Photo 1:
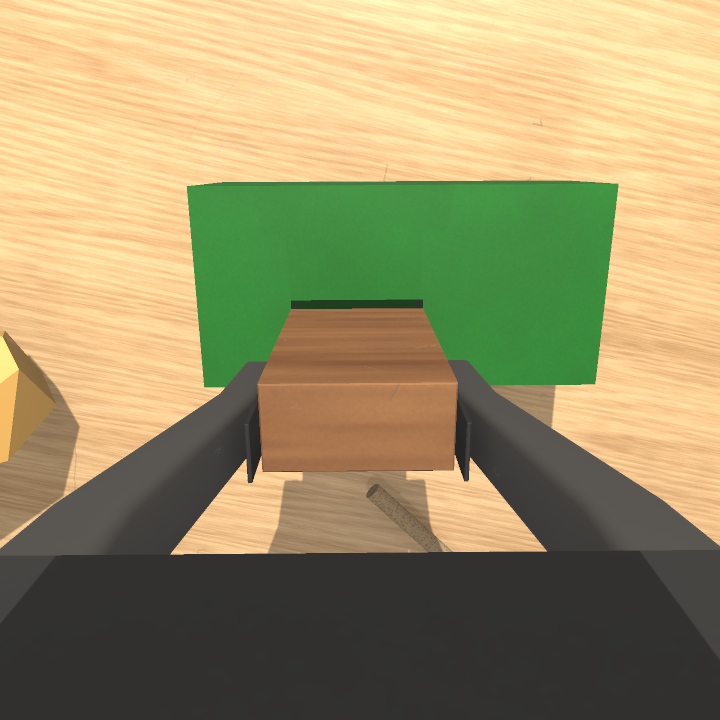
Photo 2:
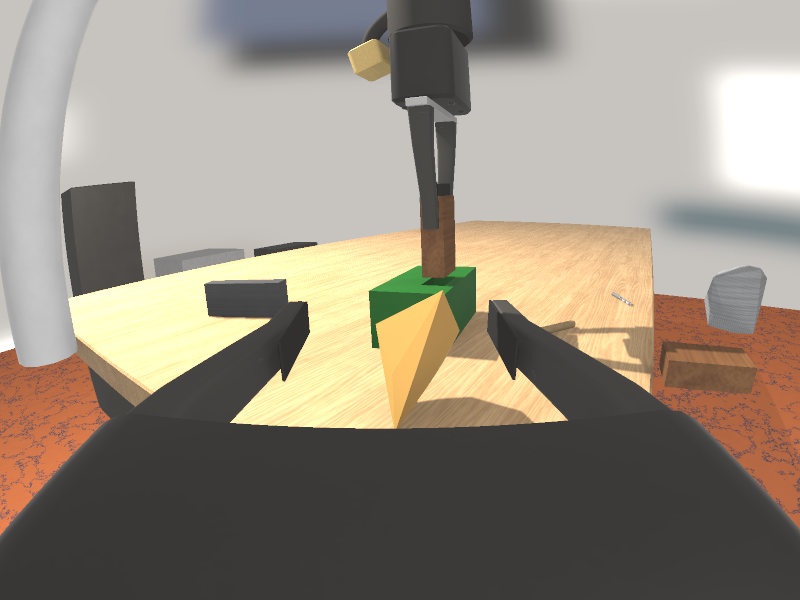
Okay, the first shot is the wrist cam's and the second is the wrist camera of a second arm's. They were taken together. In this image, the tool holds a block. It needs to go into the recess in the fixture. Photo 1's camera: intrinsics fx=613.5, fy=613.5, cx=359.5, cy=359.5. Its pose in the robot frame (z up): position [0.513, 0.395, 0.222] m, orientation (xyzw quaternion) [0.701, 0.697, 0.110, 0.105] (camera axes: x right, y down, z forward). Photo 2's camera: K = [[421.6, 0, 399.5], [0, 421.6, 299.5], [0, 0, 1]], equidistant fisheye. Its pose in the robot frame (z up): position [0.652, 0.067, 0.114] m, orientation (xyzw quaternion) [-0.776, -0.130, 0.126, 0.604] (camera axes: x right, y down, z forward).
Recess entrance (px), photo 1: [357, 332]
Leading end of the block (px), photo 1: [357, 339]
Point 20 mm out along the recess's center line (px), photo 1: [357, 351]
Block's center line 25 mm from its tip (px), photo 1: [357, 366]
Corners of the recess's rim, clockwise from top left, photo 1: [290, 300], [422, 299], [421, 363], [293, 363]
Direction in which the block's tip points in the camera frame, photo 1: [-0.01, -0.30, 0.95]
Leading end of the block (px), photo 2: [439, 273]
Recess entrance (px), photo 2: [439, 280]
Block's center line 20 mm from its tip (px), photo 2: [439, 249]
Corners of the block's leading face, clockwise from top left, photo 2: [422, 277], [435, 269], [455, 269], [444, 278]
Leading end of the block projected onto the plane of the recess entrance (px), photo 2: [439, 280]
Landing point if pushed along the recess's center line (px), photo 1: [357, 333]
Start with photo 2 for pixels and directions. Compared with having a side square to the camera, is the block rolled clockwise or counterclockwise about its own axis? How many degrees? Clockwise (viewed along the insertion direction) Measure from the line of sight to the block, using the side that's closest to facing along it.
16° clockwise
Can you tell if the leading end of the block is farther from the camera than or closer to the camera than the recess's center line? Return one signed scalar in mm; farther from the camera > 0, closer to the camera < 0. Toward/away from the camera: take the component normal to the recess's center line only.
-0.1
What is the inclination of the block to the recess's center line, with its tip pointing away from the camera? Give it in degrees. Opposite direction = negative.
0
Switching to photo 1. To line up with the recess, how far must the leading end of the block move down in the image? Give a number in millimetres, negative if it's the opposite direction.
-0.5
